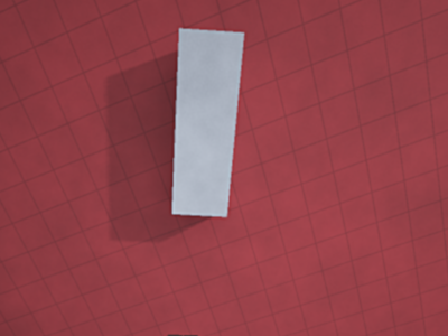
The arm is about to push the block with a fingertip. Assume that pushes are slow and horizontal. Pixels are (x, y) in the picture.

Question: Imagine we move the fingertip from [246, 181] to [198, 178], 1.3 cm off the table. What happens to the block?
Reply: It slides, and turns clockwise by about 25° (seen from above).
